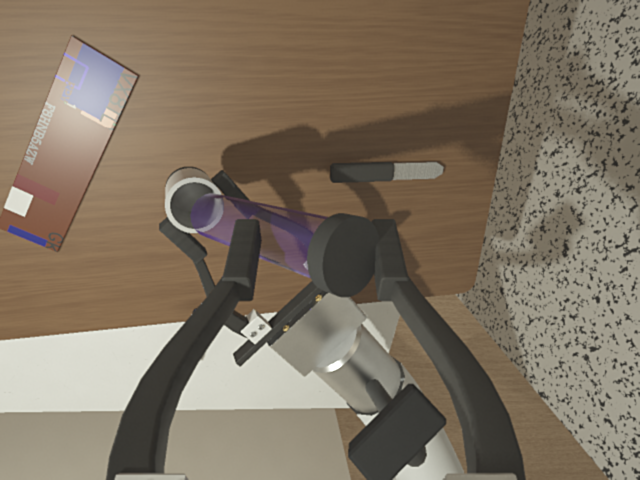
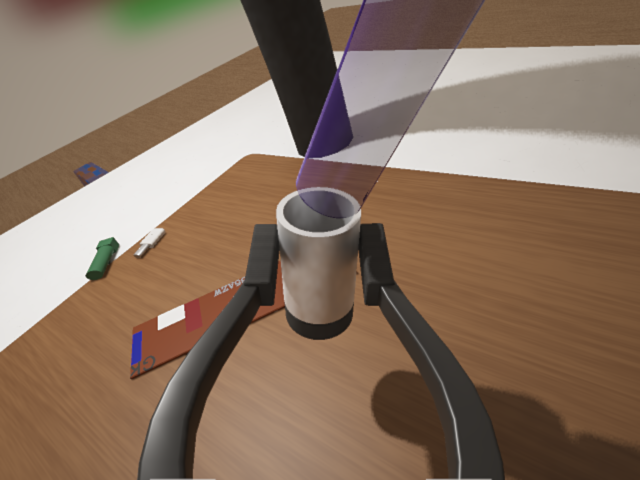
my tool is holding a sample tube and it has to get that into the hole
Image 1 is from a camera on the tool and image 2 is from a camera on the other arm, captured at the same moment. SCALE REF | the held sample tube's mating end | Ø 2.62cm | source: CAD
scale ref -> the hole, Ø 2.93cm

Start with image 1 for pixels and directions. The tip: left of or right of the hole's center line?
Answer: right
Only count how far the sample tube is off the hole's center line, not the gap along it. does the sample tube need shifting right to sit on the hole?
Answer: no
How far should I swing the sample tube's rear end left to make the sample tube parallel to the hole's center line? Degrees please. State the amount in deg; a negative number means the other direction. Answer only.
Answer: +21
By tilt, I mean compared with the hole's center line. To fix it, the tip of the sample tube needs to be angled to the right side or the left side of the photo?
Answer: It needs to be angled to the right side.
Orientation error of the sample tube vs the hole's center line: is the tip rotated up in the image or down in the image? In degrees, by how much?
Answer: down, 2°
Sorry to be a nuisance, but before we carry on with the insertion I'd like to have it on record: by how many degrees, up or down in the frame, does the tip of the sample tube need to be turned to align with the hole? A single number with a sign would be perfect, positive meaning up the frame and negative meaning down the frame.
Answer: +2°
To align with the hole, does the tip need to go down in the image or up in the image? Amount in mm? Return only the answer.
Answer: up, 3.5 mm
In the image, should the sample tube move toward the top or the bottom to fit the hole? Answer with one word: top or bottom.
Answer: top
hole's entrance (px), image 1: [195, 205]
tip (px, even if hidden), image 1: [211, 215]
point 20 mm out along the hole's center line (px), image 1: [197, 212]
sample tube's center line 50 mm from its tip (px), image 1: [258, 229]
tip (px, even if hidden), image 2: [329, 192]
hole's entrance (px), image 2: [318, 210]
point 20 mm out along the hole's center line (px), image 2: [318, 166]
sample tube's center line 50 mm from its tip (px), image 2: [388, 69]
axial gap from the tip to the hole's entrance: 13.3 mm
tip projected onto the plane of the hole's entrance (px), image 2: [328, 221]
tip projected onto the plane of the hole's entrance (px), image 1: [208, 210]
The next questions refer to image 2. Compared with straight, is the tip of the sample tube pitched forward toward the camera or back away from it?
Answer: The tip is pitched back away from the camera.
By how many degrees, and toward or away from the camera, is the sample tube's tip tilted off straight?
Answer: 12 degrees, away from the camera.
